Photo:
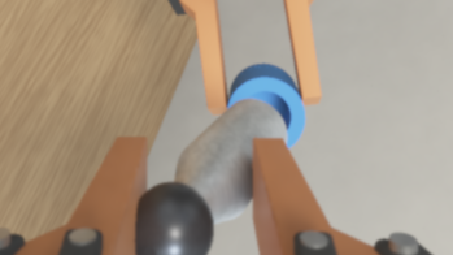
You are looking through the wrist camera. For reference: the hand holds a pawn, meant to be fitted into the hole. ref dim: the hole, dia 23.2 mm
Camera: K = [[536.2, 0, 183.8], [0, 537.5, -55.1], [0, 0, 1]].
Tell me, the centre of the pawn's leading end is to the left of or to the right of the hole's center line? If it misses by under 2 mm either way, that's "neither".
Left
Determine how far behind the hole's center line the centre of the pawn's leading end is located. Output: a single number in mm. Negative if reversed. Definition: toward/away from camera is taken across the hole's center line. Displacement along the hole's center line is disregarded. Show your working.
Leading end at (255, 130), hole at (265, 116)
Gap along the axis ≈ 65.7 mm
Pushed straight in, it lands at (252, 81)
Its miss has a component of 35.5 px toward the viewer
Scale that way ≈ 2.17 px/mm
Offset = 35.5 / 2.17 = 16.4 mm
So: -16.4
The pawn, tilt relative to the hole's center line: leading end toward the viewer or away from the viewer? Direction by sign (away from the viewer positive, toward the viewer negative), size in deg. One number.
-2
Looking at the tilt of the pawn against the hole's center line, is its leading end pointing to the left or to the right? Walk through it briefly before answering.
Leading end at (255, 130)
50 mm back along its center line: (192, 203)
If it were straight, that would be at (258, 200)
The difference has a component of 67.3 px to the left
At about 3.93 px/mm, that's 67.3 / 3.93 = 17.1 mm
Its tail end leans asin(17.1 / 50) = 20° that way, so its leading end points to the right
So: Right
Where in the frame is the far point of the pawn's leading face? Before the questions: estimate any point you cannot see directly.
(258, 162)
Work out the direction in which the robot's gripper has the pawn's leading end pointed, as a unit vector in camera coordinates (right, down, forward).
[0.44, -0.07, 0.89]
